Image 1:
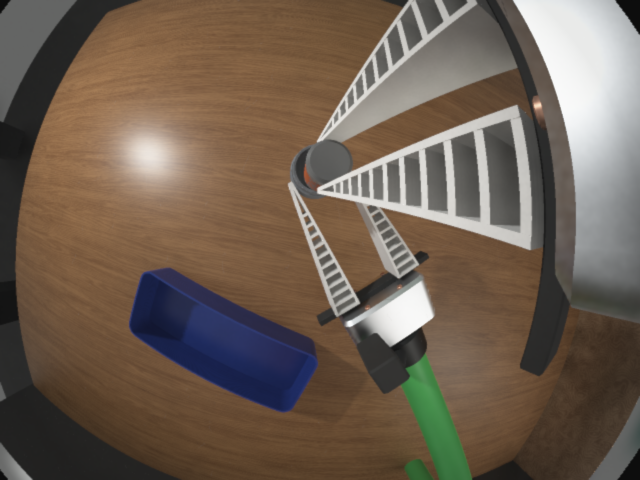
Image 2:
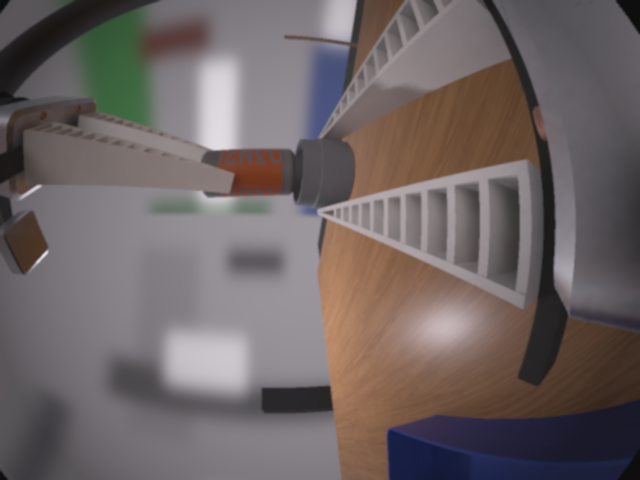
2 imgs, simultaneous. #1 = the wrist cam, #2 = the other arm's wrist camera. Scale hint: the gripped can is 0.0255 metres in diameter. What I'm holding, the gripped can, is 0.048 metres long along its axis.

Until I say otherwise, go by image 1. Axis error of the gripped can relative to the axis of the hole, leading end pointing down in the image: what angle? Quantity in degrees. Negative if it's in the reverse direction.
-1
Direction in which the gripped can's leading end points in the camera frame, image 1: [-0.06, -0.10, 0.99]
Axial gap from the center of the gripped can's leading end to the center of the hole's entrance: 3.5 mm
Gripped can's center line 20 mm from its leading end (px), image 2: [255, 172]
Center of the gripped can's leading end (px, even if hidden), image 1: [321, 175]
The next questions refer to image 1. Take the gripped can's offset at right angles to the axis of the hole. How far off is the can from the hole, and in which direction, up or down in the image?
6.3 mm down
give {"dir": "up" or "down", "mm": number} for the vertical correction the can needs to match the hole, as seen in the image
{"dir": "up", "mm": 6.3}
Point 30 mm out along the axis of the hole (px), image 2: [244, 169]
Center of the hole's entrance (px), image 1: [318, 168]
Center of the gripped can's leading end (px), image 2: [292, 172]
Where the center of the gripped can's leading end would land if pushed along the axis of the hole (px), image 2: [299, 172]
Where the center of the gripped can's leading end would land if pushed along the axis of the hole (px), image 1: [320, 176]
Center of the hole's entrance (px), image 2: [297, 171]
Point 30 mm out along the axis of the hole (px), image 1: [325, 157]
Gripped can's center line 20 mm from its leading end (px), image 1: [324, 170]
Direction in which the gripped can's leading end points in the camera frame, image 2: [0.97, -0.04, 0.22]
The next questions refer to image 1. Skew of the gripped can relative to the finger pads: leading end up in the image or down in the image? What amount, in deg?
1 deg up
